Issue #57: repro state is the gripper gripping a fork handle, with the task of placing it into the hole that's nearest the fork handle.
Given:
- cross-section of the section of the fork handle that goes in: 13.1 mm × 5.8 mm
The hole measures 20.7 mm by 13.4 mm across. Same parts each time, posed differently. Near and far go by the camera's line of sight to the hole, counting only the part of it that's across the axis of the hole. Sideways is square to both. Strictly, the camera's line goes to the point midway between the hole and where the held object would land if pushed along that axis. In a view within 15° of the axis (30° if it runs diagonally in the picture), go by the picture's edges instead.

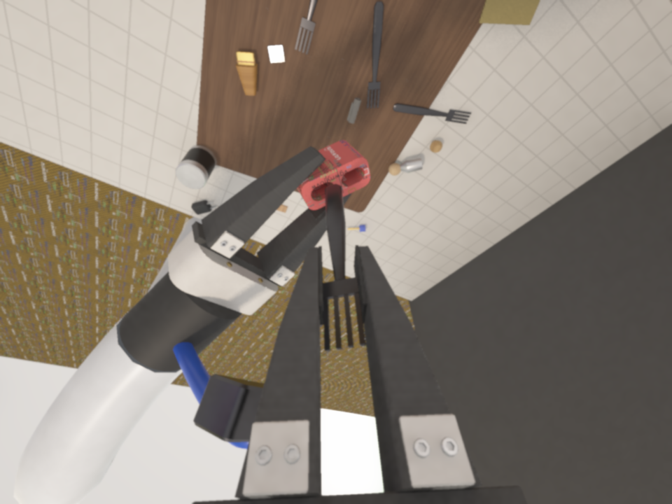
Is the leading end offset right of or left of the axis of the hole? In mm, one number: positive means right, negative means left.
+9
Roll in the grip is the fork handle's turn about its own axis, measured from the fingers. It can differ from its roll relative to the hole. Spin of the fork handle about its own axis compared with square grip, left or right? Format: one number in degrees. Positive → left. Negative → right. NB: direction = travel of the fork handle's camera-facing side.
+13
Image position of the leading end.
(333, 186)
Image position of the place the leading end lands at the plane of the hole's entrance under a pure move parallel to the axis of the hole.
(330, 183)

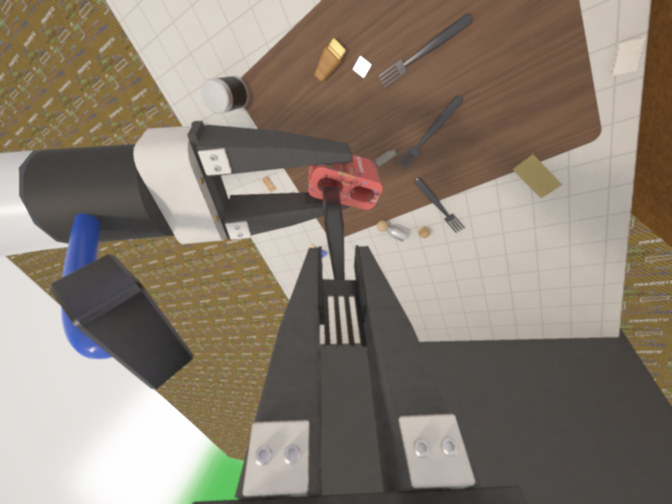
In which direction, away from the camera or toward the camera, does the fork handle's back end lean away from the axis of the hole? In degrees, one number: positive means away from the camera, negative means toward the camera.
-1
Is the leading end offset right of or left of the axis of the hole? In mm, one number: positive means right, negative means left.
0
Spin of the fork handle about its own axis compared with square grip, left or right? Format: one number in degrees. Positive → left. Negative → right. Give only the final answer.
-6
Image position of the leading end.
(330, 188)
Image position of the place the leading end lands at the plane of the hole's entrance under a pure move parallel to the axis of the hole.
(330, 186)

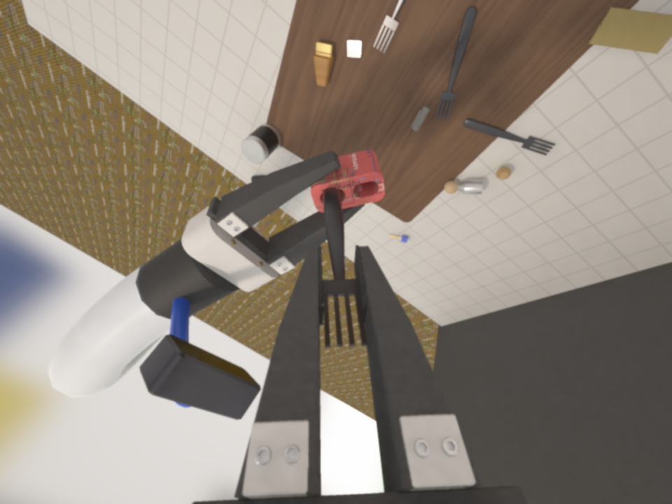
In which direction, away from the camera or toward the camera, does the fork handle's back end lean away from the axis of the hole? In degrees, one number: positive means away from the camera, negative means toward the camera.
-2
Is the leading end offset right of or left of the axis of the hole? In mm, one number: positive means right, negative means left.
-1
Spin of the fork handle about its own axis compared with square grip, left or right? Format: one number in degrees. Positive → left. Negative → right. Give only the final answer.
0
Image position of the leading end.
(330, 189)
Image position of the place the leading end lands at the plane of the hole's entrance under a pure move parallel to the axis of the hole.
(330, 188)
